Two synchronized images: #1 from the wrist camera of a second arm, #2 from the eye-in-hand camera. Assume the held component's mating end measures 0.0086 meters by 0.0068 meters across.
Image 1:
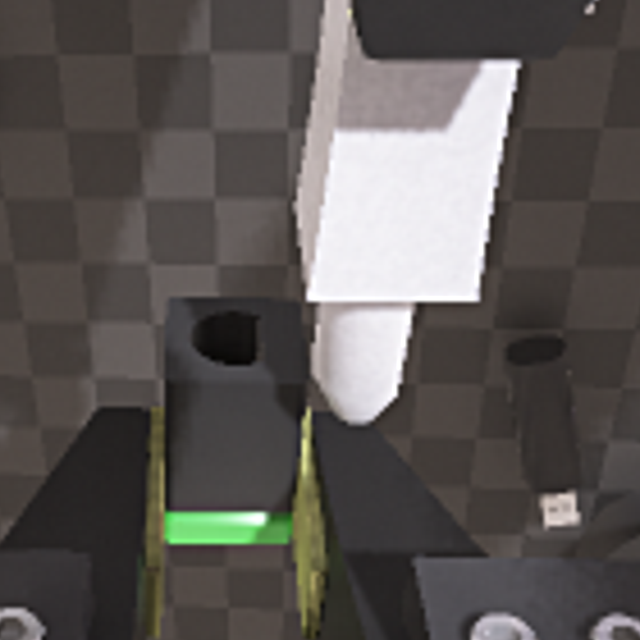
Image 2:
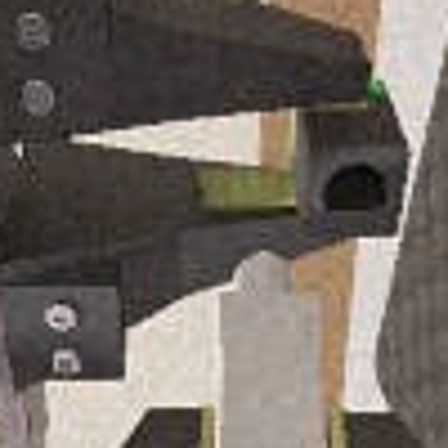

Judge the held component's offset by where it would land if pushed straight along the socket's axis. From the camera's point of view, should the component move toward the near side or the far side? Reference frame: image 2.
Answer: Toward the near side.

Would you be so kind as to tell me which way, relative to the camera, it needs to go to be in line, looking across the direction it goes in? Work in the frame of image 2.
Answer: Toward the camera

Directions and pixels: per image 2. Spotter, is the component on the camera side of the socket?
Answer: No

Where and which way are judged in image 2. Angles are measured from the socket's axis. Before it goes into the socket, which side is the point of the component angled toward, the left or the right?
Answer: It's angled toward the right.

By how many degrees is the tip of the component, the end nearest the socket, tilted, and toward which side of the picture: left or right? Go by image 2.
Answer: 2.7° to the right

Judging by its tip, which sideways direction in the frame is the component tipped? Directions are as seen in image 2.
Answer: Right

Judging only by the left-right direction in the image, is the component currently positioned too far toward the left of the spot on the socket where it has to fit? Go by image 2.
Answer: Yes

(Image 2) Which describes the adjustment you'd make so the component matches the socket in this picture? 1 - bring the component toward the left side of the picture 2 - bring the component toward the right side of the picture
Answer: 2
